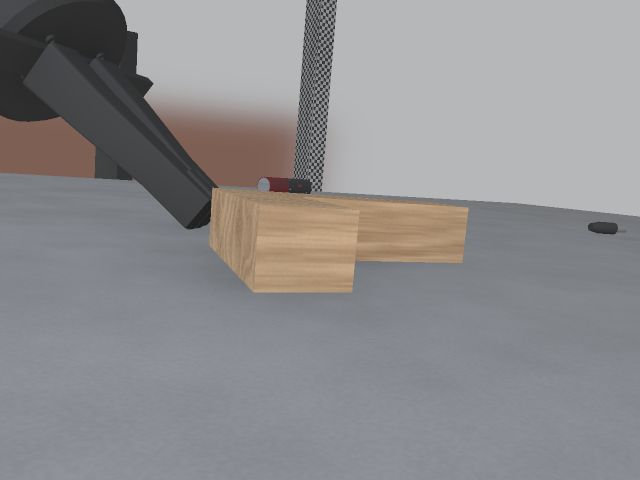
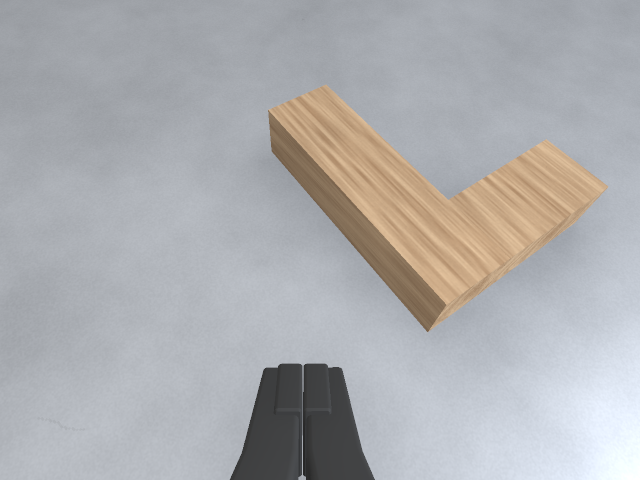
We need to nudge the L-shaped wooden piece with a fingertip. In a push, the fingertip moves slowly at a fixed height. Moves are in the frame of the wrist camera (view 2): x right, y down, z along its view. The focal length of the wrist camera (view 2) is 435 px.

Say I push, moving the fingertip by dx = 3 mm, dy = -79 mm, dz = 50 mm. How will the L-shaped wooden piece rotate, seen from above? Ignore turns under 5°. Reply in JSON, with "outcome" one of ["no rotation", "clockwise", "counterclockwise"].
{"outcome": "clockwise"}

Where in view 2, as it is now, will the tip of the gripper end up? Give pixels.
(315, 146)

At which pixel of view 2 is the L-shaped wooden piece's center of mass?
(421, 201)
